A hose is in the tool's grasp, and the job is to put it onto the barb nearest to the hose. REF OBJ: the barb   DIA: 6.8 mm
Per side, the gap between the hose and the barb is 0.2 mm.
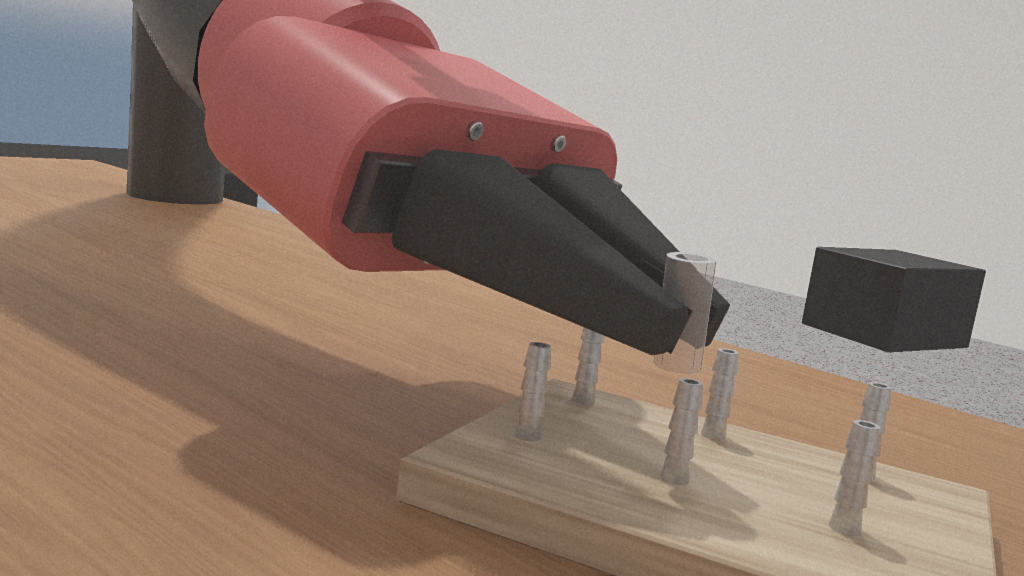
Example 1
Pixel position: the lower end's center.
(677, 365)
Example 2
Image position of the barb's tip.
(691, 381)
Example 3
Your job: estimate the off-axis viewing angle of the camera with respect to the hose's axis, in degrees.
72
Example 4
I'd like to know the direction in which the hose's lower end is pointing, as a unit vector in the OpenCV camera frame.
[-0.08, 0.97, 0.24]
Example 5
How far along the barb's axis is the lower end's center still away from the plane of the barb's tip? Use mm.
2.6 mm
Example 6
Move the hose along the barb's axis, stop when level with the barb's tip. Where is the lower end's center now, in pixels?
(675, 376)
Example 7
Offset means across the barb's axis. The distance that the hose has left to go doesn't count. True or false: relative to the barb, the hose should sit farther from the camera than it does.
False
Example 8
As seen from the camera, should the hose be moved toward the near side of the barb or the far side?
near
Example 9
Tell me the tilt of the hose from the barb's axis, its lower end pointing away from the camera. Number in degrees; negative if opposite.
3
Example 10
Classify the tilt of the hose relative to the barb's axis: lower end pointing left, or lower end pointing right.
Right
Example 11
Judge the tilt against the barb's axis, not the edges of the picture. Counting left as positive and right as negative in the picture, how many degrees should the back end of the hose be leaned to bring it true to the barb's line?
-2°
